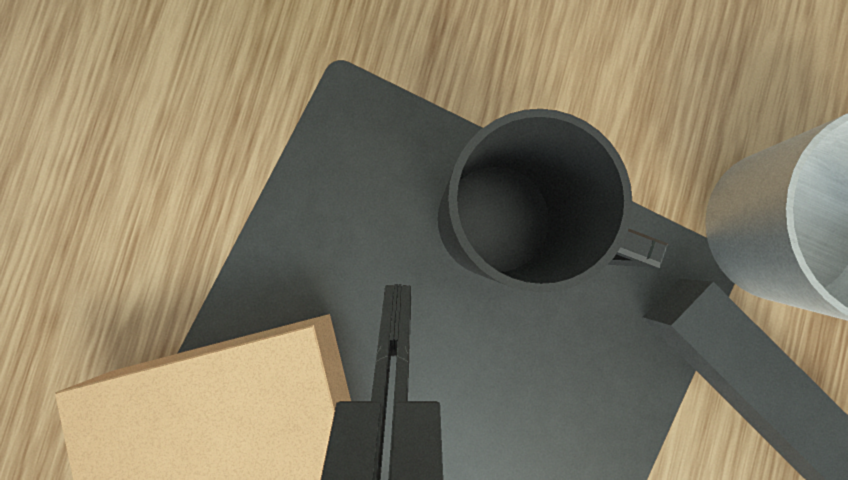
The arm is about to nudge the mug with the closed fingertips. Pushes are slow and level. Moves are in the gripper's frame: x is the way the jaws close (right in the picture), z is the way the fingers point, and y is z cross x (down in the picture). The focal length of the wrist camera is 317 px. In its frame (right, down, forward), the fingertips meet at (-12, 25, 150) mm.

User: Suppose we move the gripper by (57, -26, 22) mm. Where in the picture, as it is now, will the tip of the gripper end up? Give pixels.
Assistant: (519, 222)

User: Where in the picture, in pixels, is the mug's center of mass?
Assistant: (519, 217)

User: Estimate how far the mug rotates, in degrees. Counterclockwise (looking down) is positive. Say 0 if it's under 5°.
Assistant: 0
